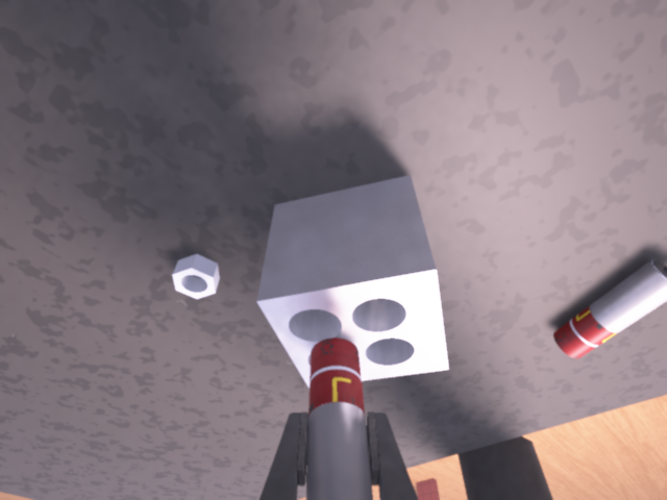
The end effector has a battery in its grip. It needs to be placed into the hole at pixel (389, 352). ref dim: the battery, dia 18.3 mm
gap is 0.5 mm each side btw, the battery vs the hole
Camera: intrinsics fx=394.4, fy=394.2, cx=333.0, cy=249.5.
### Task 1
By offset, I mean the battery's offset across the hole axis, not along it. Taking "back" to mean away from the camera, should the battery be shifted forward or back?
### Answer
back
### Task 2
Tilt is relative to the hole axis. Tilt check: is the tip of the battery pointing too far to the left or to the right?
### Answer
left
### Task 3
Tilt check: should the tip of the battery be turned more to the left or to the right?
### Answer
right
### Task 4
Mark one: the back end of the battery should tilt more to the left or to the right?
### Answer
left
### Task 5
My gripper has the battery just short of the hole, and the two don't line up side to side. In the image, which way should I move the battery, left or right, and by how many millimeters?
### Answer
Right, 21.1 mm
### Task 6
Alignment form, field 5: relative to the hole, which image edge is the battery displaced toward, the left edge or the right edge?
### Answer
Left edge
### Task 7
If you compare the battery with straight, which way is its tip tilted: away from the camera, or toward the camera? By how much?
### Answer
Away from the camera, 8 degrees
